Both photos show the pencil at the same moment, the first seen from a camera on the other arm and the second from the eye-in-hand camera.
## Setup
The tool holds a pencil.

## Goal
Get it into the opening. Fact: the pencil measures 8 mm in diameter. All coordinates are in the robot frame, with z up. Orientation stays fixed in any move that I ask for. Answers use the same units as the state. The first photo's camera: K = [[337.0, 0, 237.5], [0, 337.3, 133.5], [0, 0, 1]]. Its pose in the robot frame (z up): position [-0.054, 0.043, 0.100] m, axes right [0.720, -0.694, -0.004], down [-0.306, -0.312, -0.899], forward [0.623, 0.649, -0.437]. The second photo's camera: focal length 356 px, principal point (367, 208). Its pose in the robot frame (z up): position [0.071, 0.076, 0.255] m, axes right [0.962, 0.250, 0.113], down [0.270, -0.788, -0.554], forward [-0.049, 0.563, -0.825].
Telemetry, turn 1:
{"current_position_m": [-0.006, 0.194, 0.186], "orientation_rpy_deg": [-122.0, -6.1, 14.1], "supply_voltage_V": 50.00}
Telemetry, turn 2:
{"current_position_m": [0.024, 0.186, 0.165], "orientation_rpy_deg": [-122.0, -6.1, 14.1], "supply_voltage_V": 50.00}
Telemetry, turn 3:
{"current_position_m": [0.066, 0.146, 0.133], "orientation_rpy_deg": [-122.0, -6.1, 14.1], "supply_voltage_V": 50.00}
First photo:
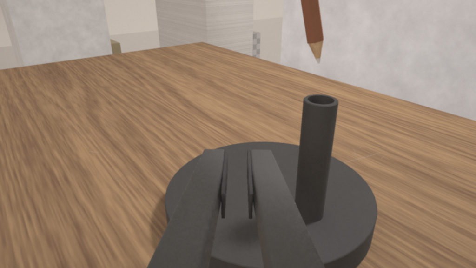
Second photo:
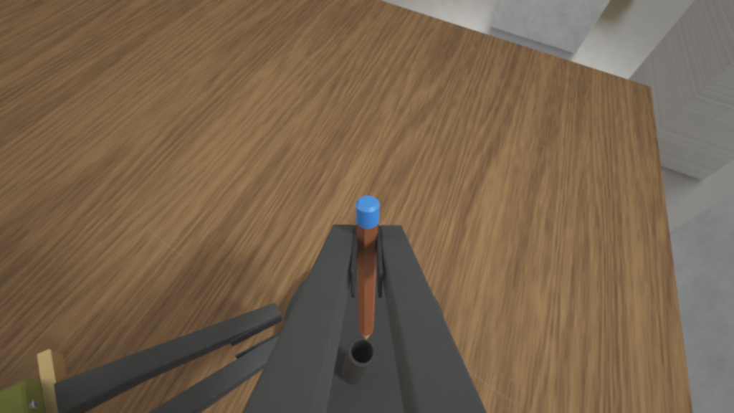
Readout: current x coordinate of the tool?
0.066 m

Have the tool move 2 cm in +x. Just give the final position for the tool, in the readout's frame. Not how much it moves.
[0.086, 0.146, 0.133]

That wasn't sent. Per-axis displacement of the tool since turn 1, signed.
[0.072, -0.048, -0.053]

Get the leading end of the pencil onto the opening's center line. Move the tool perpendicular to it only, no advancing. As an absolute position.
[0.067, 0.143, 0.133]
